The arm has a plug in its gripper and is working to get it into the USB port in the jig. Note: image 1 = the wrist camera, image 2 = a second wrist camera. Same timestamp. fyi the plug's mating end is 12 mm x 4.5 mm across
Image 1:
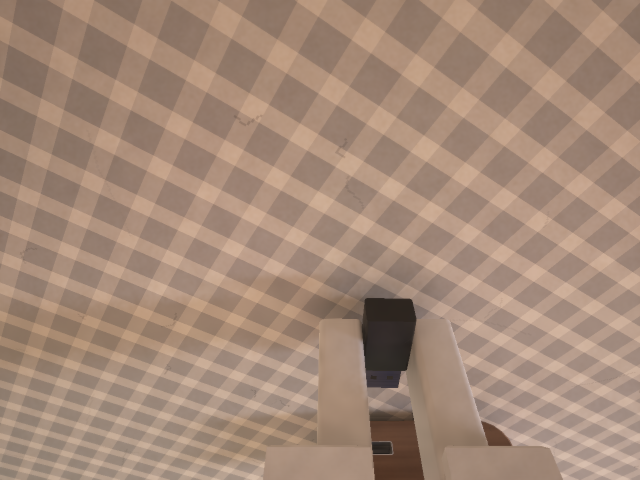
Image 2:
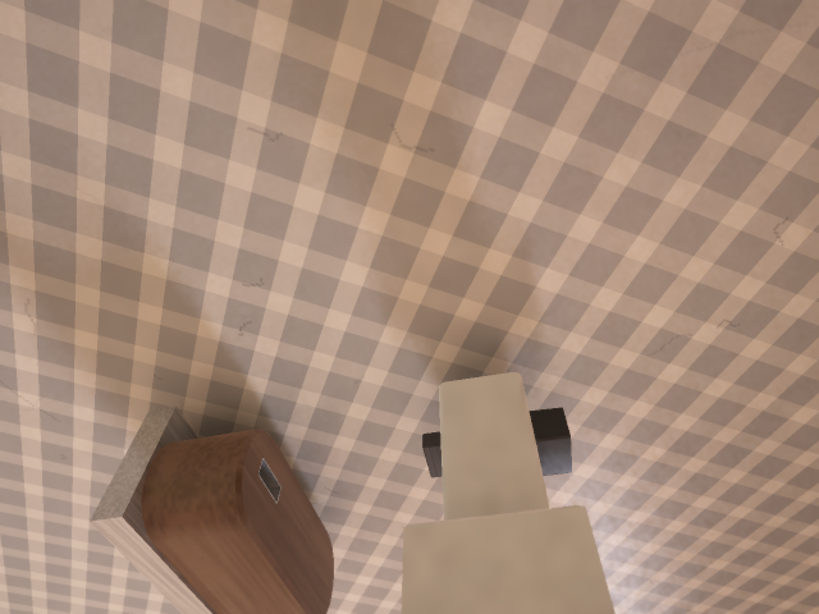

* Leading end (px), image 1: (379, 382)
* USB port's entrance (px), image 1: (376, 448)
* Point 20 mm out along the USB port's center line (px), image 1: (378, 419)
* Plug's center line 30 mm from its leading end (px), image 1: (388, 320)
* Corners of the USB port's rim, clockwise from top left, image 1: (360, 442), (391, 442), (392, 453), (361, 454)
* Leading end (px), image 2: (426, 456)
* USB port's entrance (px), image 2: (270, 480)
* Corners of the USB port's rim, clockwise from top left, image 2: (263, 458), (280, 487), (276, 502), (258, 474)
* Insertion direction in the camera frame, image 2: [-0.97, 0.18, 0.14]
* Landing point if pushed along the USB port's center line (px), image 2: (269, 478)
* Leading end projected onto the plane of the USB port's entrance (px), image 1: (374, 447)
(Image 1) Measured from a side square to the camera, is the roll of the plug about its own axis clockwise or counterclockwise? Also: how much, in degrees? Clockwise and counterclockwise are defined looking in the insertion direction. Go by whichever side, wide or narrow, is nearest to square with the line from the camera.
Counterclockwise, 12°
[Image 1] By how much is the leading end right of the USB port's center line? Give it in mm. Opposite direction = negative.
-0.7
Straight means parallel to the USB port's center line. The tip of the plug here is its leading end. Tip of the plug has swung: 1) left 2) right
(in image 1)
1
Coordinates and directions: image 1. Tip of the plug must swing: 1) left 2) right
2
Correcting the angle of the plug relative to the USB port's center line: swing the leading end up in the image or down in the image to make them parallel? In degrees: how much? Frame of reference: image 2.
Down, 2°
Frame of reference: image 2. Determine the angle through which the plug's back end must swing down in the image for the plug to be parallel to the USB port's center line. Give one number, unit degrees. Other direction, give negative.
-2
